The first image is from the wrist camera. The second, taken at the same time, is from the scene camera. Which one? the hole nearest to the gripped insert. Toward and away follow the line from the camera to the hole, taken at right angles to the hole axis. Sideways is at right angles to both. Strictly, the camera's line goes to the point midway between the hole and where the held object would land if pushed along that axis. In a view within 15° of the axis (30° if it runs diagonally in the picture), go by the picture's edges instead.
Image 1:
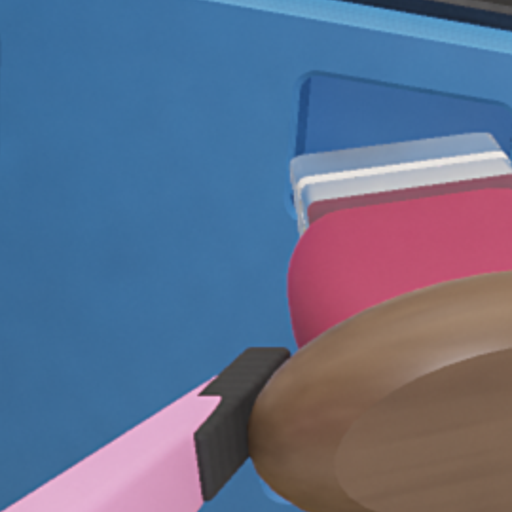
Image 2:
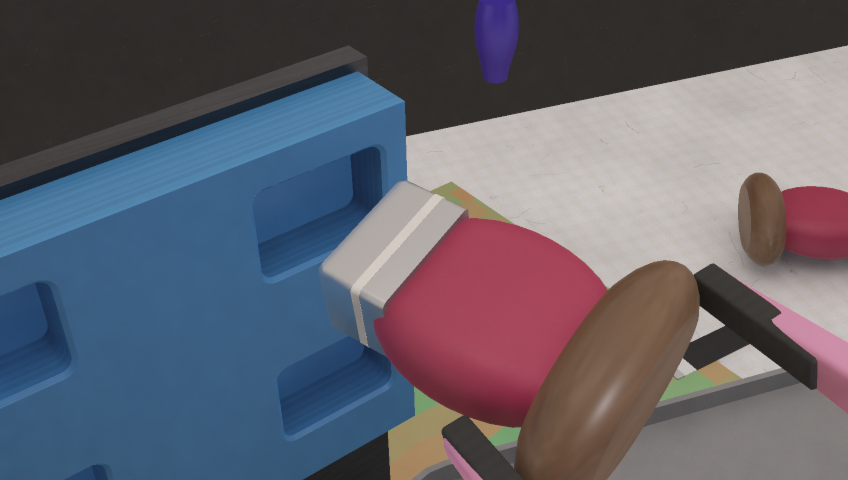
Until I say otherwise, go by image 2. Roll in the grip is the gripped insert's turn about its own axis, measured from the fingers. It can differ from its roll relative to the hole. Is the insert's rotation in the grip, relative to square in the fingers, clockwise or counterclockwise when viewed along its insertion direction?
Clockwise
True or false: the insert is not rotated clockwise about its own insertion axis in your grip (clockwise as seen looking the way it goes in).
False
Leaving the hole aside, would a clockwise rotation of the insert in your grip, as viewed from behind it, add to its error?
Yes
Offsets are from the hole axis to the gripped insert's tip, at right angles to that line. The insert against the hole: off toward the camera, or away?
away
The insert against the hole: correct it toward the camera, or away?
toward the camera
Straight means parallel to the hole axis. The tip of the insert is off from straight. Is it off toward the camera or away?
toward
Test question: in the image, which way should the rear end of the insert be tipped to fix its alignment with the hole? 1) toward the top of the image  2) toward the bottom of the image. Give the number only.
2
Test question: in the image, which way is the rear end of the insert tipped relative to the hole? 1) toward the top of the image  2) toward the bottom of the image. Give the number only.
1
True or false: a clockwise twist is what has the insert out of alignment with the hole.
False
